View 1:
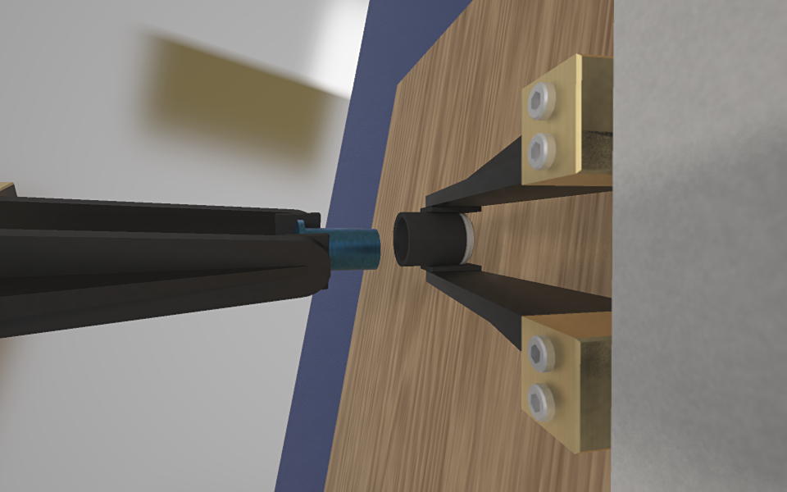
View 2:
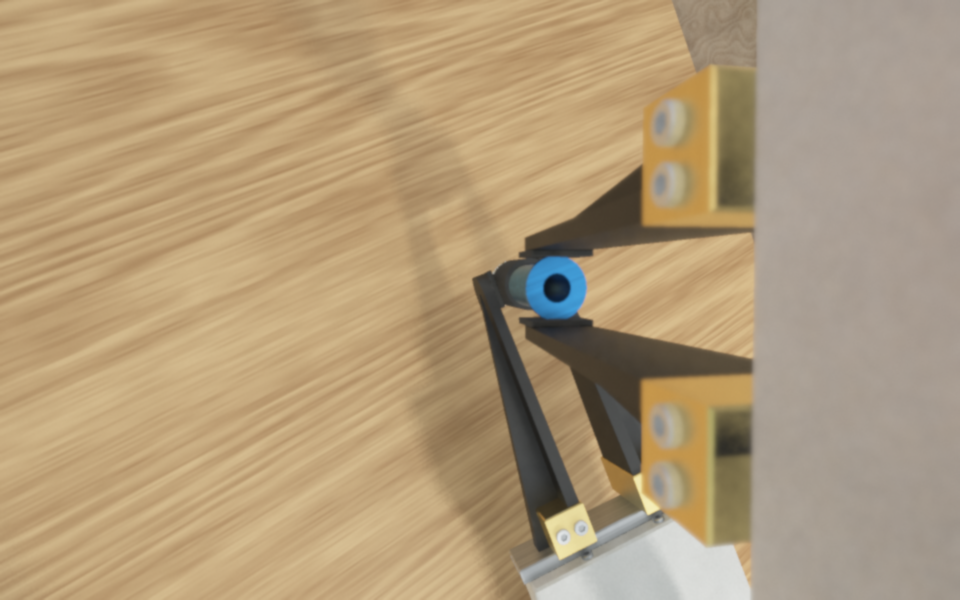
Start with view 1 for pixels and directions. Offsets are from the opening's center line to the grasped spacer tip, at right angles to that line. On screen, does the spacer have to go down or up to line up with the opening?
Up
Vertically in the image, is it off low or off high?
Low
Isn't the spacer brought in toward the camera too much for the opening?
No
